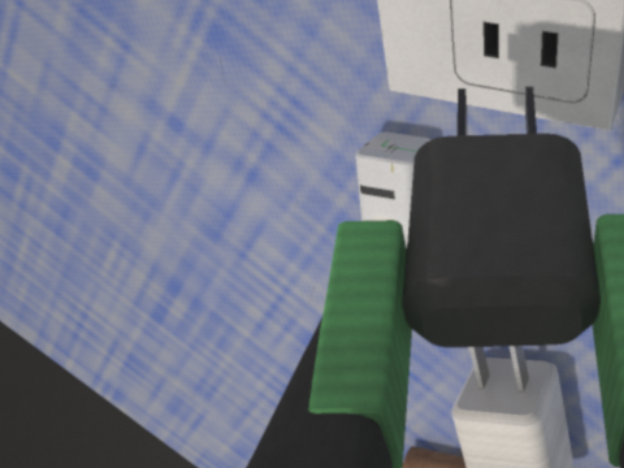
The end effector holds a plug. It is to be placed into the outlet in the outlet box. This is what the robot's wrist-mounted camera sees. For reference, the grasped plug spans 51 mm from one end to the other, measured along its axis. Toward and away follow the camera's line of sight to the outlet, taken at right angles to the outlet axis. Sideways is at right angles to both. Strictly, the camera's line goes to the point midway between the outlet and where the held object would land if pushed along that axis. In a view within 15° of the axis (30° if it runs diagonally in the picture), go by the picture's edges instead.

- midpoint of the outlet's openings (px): [520, 45]
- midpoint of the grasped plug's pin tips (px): [495, 99]
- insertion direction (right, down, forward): [0.31, -0.69, 0.66]
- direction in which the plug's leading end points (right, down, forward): [-0.02, -0.77, 0.64]
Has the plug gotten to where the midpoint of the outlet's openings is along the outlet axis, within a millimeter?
no
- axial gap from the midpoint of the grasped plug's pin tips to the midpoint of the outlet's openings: 19.3 mm
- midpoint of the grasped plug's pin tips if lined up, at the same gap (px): [491, 96]
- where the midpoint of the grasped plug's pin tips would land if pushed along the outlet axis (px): [523, 47]
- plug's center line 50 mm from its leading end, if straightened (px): [390, 293]
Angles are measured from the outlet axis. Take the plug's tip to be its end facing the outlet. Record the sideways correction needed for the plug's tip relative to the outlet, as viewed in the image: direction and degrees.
Right, 19°
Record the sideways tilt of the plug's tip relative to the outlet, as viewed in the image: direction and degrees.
Left, 19°
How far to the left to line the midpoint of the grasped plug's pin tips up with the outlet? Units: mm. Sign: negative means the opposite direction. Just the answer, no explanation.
1.0
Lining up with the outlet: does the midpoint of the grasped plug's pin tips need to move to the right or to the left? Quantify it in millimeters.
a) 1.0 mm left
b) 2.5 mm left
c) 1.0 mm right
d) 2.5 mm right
a
